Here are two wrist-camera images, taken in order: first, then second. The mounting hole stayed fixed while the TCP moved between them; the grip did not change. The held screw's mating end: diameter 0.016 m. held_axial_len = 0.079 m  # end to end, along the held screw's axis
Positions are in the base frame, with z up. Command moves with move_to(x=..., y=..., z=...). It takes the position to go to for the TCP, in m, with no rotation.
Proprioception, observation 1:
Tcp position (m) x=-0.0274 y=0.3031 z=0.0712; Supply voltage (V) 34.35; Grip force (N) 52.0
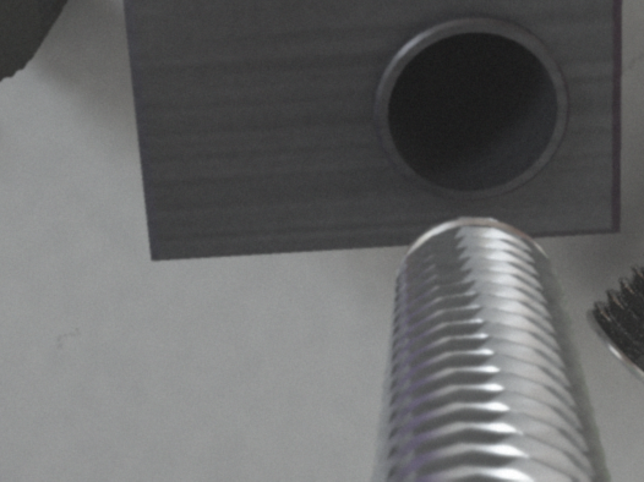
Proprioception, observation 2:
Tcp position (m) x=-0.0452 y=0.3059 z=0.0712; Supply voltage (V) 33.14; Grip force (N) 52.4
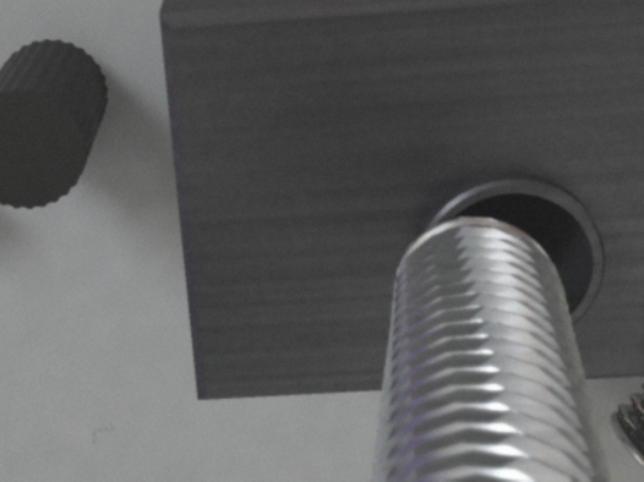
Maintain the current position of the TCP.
move_to(x=-0.0452, y=0.3059, z=0.0712)
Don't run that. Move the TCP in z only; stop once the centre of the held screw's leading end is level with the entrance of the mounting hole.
move_to(x=-0.0452, y=0.3059, z=0.0606)
